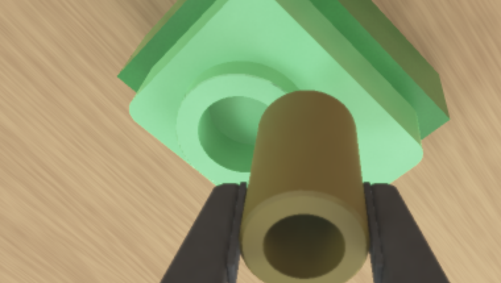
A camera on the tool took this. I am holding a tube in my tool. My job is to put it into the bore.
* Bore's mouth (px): [242, 136]
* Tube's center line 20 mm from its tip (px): [306, 176]
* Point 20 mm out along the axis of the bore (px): [230, 175]
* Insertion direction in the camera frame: [0.06, -0.60, 0.80]
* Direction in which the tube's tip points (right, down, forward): [0.01, -0.55, 0.84]
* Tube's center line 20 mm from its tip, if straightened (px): [301, 180]
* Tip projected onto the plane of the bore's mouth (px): [310, 106]
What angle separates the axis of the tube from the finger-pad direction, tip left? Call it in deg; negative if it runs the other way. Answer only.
-0.9
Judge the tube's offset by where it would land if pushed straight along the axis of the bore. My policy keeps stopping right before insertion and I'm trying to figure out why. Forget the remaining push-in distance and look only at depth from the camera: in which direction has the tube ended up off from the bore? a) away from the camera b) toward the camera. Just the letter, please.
b
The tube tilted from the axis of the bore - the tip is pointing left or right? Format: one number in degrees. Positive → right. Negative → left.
-2.1
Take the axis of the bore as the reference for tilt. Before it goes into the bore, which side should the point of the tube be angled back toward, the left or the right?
It should be angled back toward the right.
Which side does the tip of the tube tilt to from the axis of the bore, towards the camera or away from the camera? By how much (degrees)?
4.0° away
